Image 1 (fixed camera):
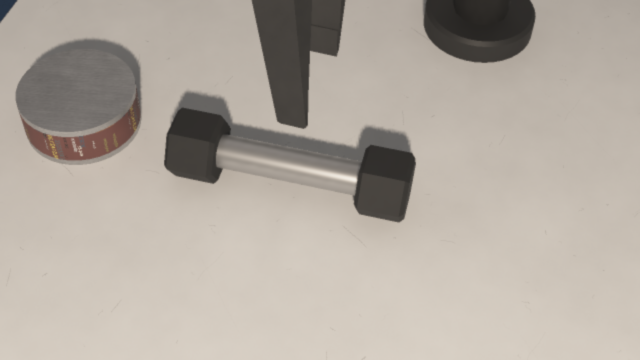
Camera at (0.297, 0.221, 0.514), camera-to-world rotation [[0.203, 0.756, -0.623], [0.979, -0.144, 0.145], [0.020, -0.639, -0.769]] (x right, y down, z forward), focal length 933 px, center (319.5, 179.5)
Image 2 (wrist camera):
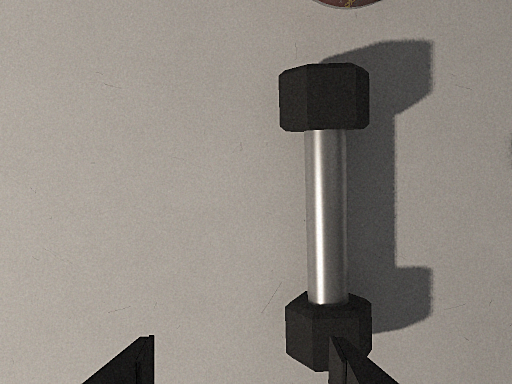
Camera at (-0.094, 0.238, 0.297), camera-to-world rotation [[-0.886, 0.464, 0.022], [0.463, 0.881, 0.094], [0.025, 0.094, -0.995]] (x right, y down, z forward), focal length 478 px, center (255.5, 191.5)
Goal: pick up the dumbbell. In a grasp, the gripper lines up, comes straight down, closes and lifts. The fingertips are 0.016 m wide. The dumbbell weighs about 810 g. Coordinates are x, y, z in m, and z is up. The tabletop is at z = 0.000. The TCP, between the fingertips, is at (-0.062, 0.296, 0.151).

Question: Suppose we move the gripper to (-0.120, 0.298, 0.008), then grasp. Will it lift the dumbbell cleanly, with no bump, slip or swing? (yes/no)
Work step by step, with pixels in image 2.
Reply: Open fingertips: (283, 214) and (372, 215)
Their height above the table: 0.008 m
Way in: clear.
The fingers overlap it by 0.027 m from their tips.
Width at the pads: 0.024 m
Once gripped, the pads press on it head-on.
Weight: about 810 g
Center of mass: (326, 216), 0.001 m horizontally from the middle of where it's gripped
The pads can hold that.
Answer: yes

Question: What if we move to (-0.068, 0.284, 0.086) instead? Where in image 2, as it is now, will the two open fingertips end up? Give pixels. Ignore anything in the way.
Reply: (181, 265) and (303, 265)

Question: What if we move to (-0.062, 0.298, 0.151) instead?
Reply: (157, 363) and (331, 363)
